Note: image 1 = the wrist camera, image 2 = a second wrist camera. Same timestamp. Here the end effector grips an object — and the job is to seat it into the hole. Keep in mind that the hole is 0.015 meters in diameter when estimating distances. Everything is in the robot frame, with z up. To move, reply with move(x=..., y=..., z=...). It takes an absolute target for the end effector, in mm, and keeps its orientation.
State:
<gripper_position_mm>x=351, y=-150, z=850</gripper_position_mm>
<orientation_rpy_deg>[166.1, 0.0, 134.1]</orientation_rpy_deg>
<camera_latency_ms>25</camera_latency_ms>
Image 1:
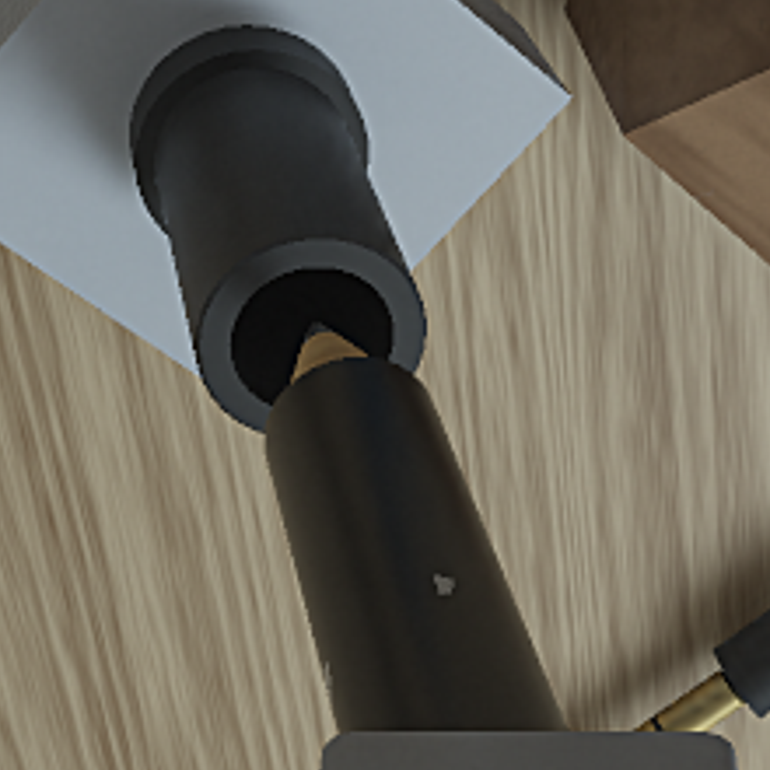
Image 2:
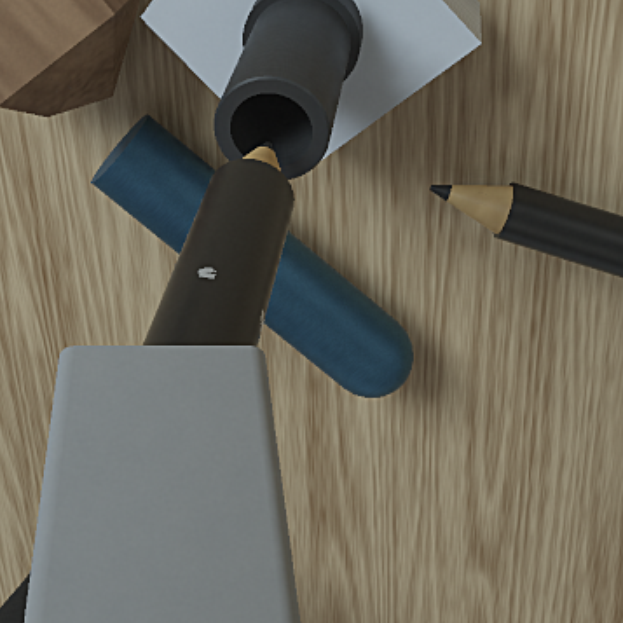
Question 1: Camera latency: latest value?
25 ms

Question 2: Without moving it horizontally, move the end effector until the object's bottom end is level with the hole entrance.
move(x=351, y=-150, z=848)
